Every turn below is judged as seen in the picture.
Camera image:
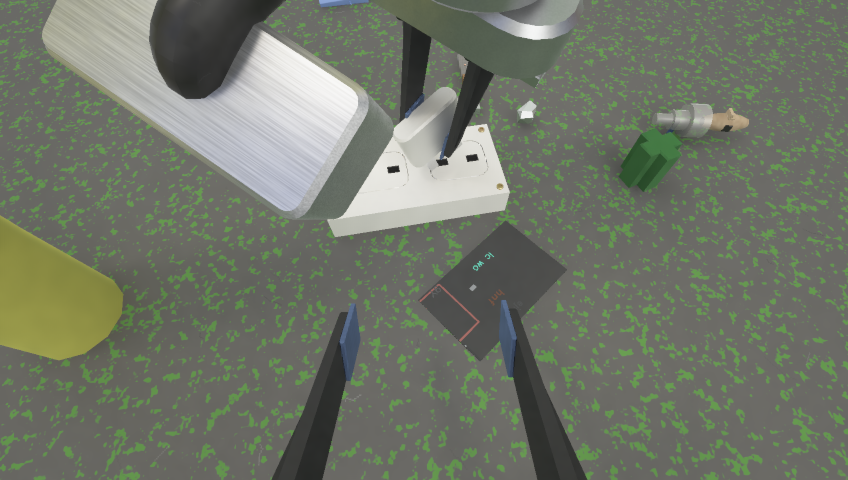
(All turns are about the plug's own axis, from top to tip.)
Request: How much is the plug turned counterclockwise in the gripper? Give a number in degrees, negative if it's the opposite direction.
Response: -17
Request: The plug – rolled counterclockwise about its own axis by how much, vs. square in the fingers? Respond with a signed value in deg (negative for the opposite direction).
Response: -17
